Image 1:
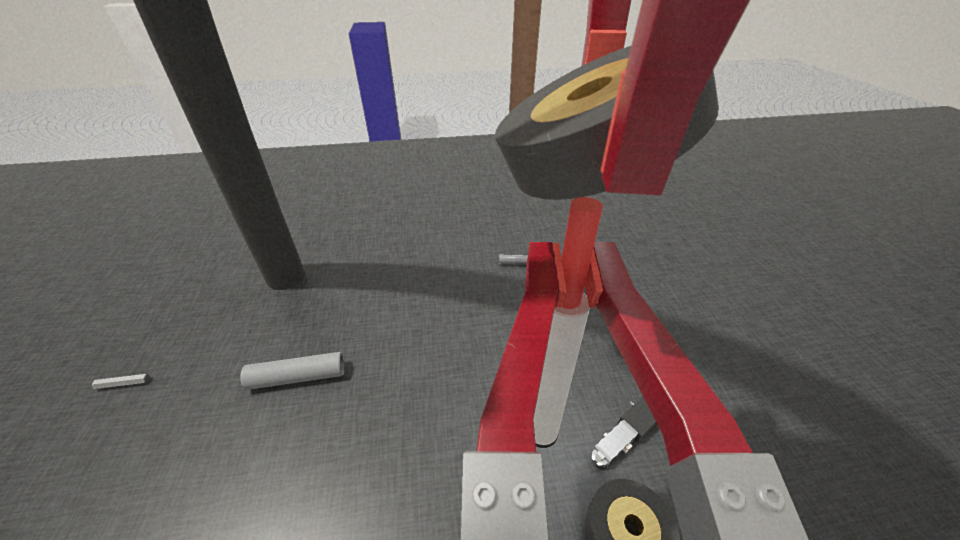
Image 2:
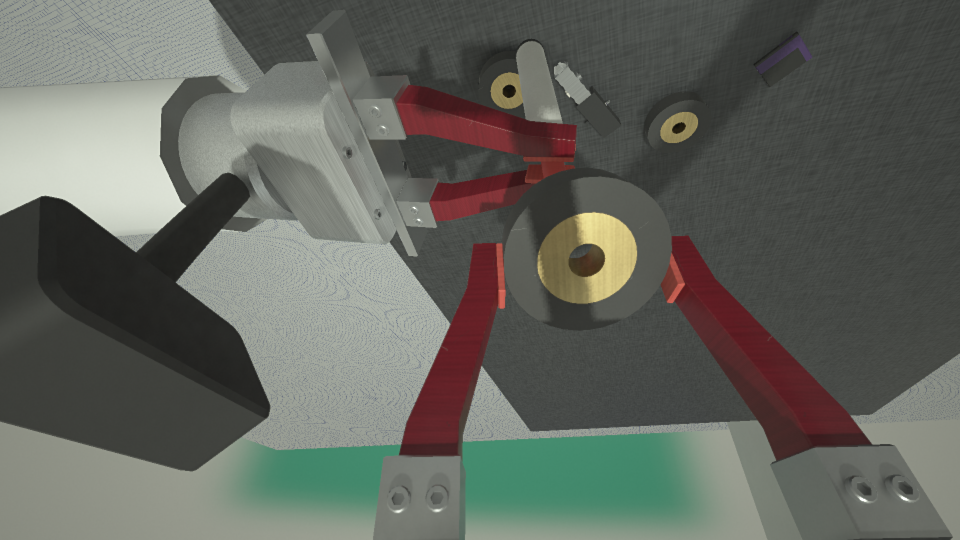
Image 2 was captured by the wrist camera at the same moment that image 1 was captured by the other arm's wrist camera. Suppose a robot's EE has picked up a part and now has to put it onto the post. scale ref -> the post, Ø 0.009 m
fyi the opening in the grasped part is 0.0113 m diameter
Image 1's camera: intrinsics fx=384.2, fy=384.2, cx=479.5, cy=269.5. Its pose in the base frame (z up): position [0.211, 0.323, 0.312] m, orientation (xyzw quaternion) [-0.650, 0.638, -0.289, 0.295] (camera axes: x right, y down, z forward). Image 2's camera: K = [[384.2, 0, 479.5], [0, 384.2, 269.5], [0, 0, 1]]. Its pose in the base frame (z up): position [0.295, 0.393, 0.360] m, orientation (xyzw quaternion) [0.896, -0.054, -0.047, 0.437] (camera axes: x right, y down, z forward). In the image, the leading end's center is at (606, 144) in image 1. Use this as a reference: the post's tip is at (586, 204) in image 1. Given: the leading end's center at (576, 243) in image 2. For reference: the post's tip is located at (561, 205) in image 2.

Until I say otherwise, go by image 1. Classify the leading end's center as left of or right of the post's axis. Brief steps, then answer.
Leading end at (606, 144), post at (586, 204)
Gap along the axis ≈ 16.5 mm
Pushed straight on, it lands at (594, 199)
Its miss has a component of 6.7 px right
Scale that way ≈ 3.56 px/mm
Offset = 6.7 / 3.56 = 1.9 mm
So: right

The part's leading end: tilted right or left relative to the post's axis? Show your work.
Leading end at (606, 144)
10 mm back along its center line: (595, 108)
If it were straight, that would be at (614, 104)
The difference has a component of 18.5 px left
At about 4.11 px/mm, that's 18.5 / 4.11 = 4.5 mm
Its back end leans asin(4.5 / 10) = 27° that way, so its leading end points right
So: right

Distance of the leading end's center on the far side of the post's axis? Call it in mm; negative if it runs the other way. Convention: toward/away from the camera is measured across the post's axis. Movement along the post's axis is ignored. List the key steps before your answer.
Image 1: leading end at (606, 144), post at (586, 204)
Image 2: leading end at (576, 243), post at (561, 205)
Let g be the gap along the axis, d the offset away from image 1's camera, and s the offset to the right in image 1
s ≈ 1.9 mm
In image 1 it looks 16.3 mm out along the axis: 0.89 g + 0.46 d = 16.3
In image 2 it looks 2.2 mm across the axis (right is positive): 0.89 d - 0.45 s = 2.2
Solving: g = 16.5 mm, d = 3.4 mm
So: 3.4
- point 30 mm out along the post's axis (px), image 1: (609, 92)
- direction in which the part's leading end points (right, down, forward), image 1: [0.45, 0.73, 0.51]
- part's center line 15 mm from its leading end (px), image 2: (586, 260)
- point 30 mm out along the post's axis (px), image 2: (574, 269)
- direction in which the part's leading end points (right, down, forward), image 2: [0.01, -0.42, 0.91]
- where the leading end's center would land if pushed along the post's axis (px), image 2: (568, 210)

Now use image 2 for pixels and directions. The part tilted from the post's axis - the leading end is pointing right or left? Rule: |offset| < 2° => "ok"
left

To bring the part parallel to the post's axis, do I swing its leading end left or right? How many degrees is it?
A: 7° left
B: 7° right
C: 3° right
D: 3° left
B
